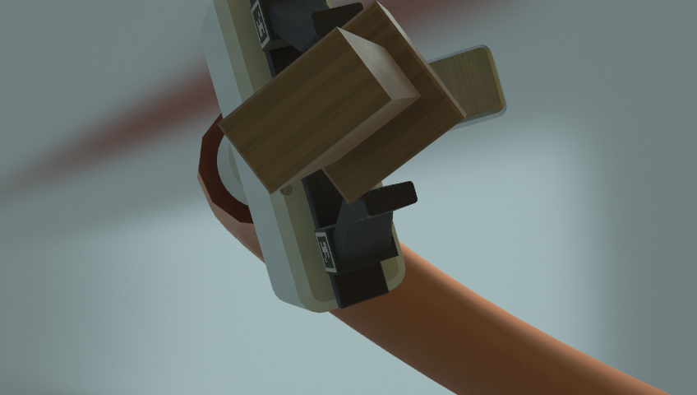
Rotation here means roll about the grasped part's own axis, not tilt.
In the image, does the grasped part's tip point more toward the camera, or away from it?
toward

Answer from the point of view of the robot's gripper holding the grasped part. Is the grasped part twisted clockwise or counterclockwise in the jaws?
clockwise
